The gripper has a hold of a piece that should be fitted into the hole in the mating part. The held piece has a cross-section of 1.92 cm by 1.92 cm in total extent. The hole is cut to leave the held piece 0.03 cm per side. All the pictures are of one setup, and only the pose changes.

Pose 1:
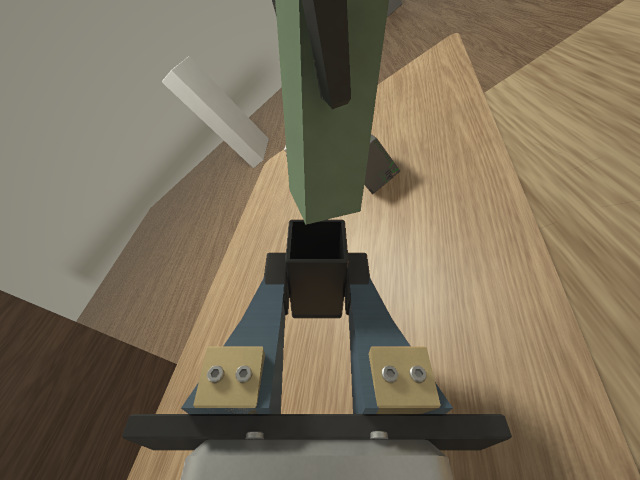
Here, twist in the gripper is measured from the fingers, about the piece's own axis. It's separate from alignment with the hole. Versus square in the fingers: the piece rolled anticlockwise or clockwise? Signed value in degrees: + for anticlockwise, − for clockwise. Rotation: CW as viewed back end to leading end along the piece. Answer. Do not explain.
0

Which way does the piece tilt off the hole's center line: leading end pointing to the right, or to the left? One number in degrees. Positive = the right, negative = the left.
0

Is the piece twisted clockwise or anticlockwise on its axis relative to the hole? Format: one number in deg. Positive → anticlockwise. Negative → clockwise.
19

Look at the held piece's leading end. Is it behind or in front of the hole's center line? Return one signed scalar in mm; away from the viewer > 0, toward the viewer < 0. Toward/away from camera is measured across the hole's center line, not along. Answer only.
1.1
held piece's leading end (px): (323, 200)

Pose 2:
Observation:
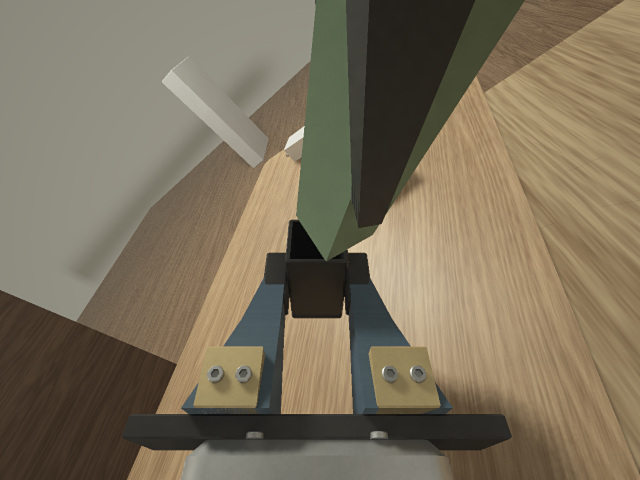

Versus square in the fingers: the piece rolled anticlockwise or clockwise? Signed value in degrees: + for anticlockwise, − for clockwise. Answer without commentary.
23

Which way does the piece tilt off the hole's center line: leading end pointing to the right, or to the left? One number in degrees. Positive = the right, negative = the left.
-7

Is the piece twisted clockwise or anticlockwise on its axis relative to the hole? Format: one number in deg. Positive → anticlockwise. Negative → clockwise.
33

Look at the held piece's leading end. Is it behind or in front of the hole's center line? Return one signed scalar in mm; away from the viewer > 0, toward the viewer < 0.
-5.8
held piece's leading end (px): (334, 225)

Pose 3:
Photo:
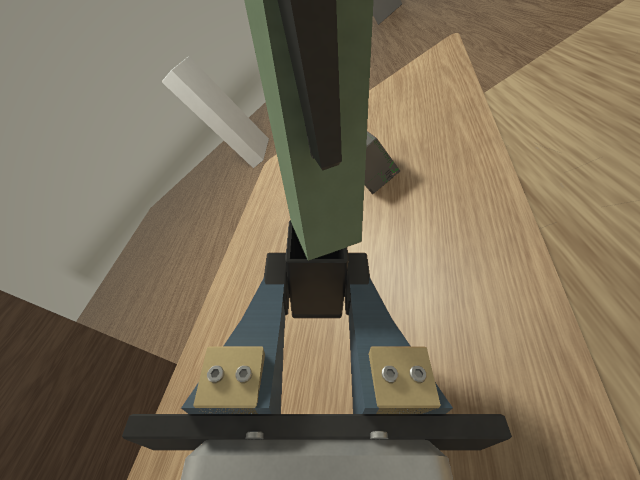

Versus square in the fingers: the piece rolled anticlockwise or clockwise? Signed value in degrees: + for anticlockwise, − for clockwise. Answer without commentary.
0

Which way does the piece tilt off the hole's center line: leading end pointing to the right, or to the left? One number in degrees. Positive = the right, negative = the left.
4

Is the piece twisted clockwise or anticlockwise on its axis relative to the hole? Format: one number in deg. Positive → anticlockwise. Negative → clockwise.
20

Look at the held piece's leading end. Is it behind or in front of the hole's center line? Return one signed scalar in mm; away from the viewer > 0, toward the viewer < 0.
-5.6
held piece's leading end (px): (324, 231)

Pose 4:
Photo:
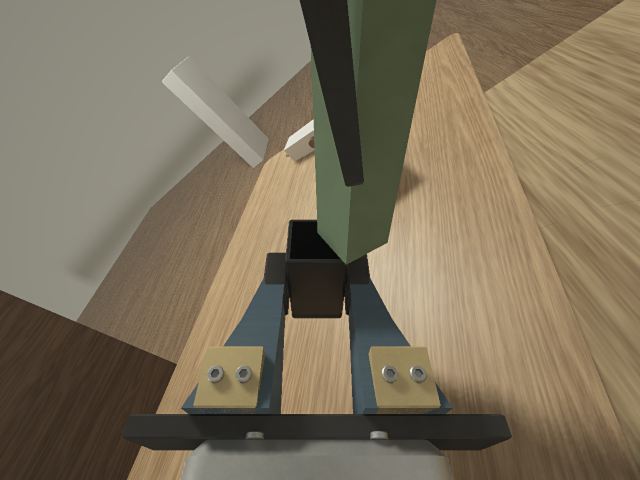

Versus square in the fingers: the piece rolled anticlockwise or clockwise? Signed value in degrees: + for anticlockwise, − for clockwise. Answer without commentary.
32

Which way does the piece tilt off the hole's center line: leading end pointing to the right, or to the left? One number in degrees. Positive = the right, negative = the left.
2

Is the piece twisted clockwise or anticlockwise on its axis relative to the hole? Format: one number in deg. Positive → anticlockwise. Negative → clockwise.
32

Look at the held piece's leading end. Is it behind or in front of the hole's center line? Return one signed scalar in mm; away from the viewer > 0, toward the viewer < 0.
1.3
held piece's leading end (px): (351, 237)

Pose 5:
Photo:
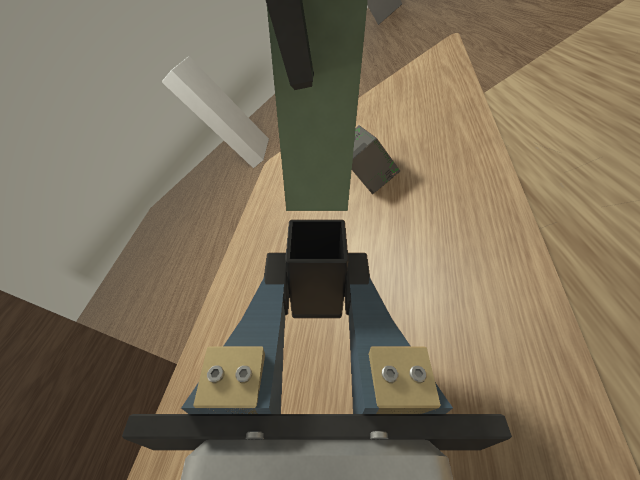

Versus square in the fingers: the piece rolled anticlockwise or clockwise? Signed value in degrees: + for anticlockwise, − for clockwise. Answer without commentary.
0

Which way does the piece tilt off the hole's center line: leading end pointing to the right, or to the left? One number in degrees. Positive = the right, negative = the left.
0

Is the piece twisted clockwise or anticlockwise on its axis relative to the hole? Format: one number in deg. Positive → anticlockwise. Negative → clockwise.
0

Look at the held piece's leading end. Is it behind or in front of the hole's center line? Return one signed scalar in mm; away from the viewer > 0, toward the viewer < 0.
0.0
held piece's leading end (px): (316, 191)

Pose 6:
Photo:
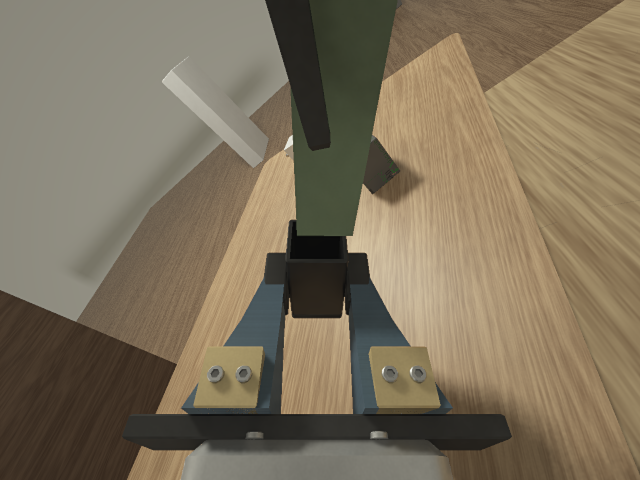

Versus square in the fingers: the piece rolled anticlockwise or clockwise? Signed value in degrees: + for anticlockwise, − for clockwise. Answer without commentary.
0

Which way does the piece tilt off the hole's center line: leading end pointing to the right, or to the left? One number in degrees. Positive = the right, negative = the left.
-1

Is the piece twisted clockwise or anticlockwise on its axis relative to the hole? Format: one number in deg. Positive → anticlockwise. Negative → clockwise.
0

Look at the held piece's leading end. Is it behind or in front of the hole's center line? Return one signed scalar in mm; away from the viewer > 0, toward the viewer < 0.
1.3
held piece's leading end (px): (324, 214)

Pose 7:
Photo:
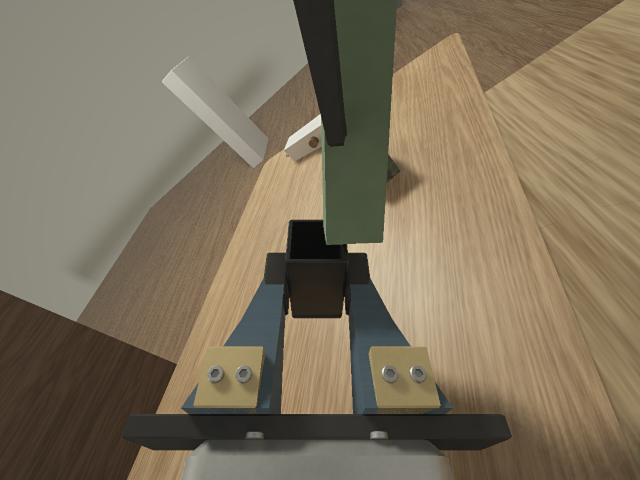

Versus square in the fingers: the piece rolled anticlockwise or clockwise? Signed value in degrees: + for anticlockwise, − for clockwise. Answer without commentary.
13

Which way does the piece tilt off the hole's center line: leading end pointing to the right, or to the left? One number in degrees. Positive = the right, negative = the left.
3

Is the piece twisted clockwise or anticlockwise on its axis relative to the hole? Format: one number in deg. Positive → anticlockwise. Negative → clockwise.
2

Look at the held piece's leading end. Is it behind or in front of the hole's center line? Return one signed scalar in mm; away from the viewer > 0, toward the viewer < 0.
-1.9
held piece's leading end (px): (350, 233)

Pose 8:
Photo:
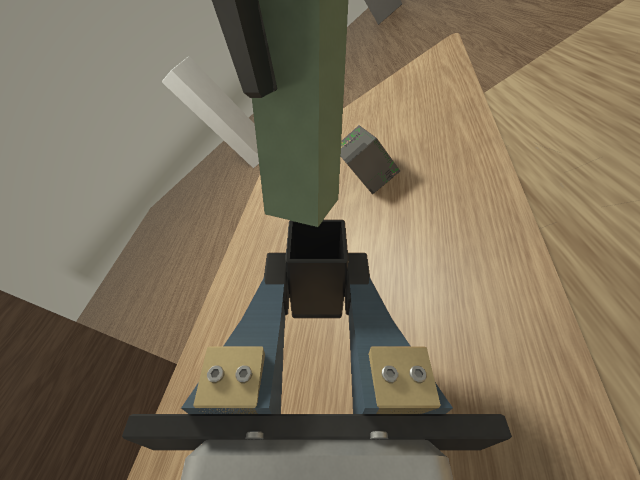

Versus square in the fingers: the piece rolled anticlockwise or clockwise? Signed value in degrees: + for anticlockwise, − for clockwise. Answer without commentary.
5

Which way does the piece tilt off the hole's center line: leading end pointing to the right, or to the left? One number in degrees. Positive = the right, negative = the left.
-1

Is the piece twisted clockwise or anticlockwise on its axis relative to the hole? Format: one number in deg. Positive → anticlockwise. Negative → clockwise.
-23

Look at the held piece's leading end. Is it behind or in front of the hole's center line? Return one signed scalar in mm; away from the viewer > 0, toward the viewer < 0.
-0.5
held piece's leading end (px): (302, 206)
